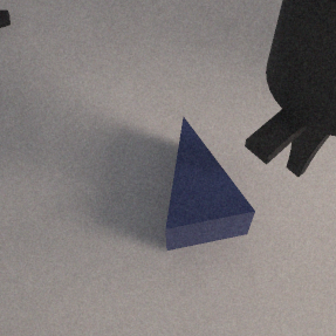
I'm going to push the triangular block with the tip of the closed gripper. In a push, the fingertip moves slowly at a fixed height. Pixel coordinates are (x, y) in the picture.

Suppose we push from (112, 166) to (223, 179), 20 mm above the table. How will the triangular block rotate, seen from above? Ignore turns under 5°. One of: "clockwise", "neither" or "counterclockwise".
clockwise
